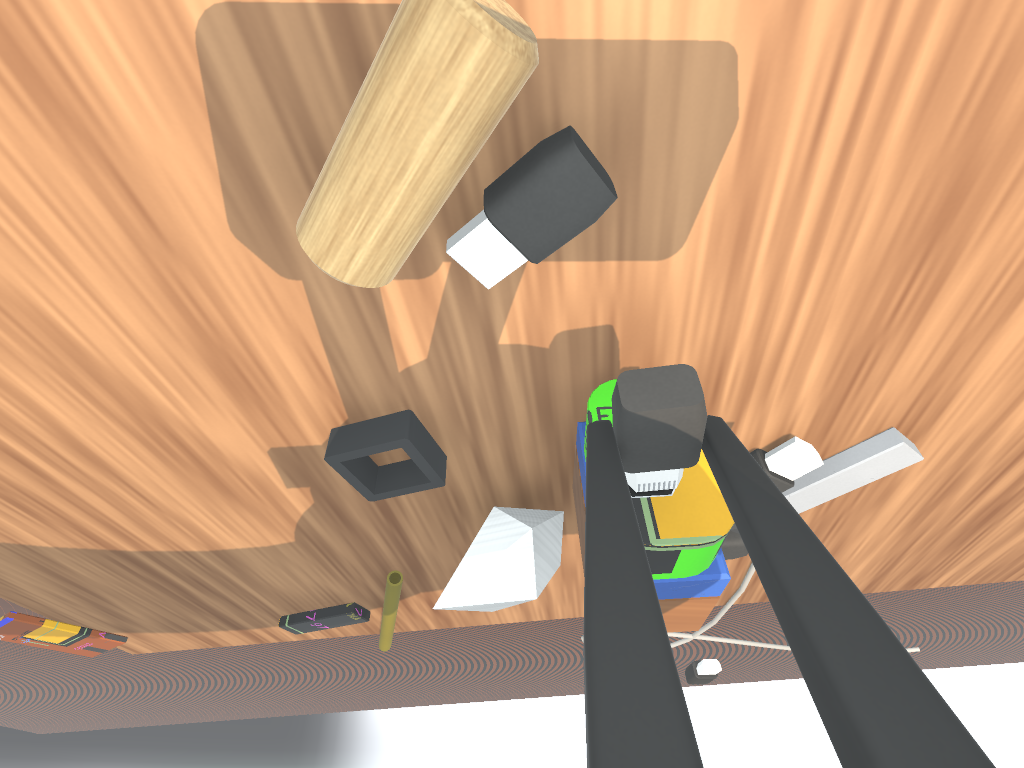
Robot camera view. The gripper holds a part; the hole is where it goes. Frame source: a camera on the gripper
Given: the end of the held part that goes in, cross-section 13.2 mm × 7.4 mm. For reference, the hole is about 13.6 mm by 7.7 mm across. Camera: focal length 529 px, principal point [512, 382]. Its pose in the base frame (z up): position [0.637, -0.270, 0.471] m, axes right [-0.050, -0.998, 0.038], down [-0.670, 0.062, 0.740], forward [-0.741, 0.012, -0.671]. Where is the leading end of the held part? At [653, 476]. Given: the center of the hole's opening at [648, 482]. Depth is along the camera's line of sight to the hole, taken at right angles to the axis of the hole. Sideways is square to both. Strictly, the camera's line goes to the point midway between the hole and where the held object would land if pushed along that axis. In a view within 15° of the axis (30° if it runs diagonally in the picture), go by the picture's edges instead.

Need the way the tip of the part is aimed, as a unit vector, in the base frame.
[-0.99, -0.12, -0.03]

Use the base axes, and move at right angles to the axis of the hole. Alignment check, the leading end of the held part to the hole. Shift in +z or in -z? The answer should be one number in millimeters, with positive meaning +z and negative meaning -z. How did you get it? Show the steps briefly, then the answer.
Move right ≈ -0.8 mm, along [0.00, -0.91, 0.41]
Move away from the camera ≈ 2.1 mm, along [0.00, -0.41, -0.91]
z: -0.8 × 0.41 + 2.1 × -0.91 = -2.2 mm
=> -2.2

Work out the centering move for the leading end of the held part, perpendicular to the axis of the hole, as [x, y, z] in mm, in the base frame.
[0.0, -0.1, -2.2]

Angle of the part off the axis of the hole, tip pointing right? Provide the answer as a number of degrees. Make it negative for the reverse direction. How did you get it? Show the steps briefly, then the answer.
Tip at [653, 476]
30 mm back along its center line: [658, 399]
If it were straight, that would be at [675, 394]
The difference has a component of 15.3 px left
At about 5.36 px/mm, that's 15.3 / 5.36 = 2.9 mm
Its tail end leans asin(2.9 / 30) = 6° that way, so its tip points right
=> +6

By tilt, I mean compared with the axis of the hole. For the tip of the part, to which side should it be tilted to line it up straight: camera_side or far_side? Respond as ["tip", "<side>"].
["tip", "camera_side"]

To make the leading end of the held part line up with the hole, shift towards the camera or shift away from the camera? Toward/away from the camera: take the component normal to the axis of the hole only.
away

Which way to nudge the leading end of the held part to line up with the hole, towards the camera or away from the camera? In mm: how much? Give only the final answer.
2.1 mm away

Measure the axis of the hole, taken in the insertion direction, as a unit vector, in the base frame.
[-1.00, 0.00, 0.00]

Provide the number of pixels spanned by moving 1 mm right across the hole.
4.2

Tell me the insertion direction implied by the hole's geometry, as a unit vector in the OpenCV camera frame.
[0.05, 0.67, 0.74]

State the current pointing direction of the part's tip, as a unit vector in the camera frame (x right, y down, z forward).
[0.17, 0.64, 0.75]

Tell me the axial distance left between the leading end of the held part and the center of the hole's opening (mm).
5.9

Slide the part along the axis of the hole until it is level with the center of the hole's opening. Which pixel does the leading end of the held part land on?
[649, 489]
